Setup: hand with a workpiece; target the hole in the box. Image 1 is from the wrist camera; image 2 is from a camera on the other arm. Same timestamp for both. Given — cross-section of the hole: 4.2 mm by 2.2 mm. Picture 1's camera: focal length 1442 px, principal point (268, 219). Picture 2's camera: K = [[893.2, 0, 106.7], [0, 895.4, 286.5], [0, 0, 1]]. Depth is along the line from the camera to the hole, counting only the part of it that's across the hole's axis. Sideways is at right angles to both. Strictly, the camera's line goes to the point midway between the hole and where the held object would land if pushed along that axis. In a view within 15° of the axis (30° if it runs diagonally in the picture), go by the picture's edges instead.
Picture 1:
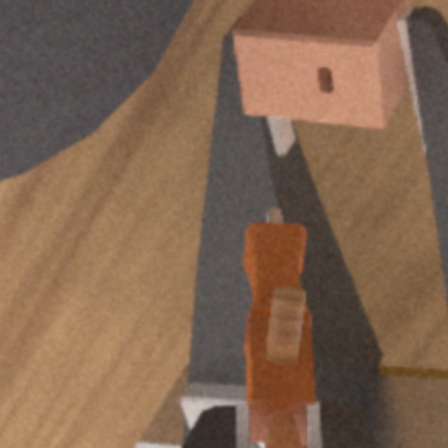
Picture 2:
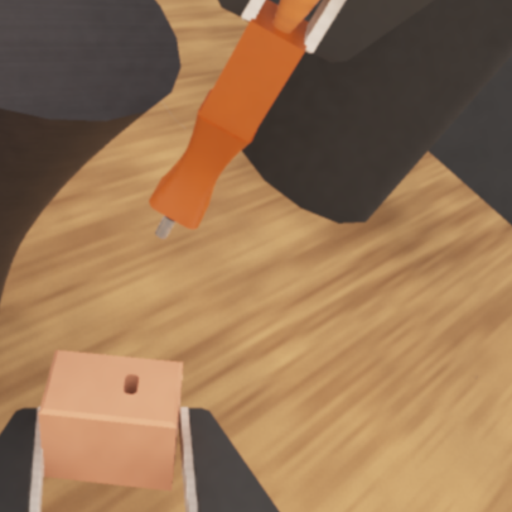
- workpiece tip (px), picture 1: (273, 219)
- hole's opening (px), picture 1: (325, 80)
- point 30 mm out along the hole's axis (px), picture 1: (246, 205)
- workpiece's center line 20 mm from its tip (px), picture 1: (277, 334)
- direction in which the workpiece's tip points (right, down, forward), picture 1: [-0.02, -0.64, 0.77]
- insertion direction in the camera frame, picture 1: [0.35, -0.59, 0.73]
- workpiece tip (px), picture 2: (163, 230)
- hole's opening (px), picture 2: (131, 384)
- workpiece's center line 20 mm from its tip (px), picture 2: (230, 115)
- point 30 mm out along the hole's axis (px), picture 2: (134, 231)
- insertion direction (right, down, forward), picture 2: [0.00, 0.76, 0.65]
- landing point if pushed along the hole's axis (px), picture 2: (155, 390)
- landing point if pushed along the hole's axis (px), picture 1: (352, 87)

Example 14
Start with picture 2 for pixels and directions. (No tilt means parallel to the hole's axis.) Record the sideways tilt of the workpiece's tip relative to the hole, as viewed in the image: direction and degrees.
Left, 21°

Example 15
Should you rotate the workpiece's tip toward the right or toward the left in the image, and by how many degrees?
Toward the right, 21°

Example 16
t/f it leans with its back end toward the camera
true

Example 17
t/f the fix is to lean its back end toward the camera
false

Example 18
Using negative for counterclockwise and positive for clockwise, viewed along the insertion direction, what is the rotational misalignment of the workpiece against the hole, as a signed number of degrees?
+12°

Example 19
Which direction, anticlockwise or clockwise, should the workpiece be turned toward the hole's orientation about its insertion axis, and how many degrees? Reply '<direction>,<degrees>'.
anticlockwise,12

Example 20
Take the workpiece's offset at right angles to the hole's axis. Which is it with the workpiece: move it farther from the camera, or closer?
Move it farther from the camera, 1.0 mm.

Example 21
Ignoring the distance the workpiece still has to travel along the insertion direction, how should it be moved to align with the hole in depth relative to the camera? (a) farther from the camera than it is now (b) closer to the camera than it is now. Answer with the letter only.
a
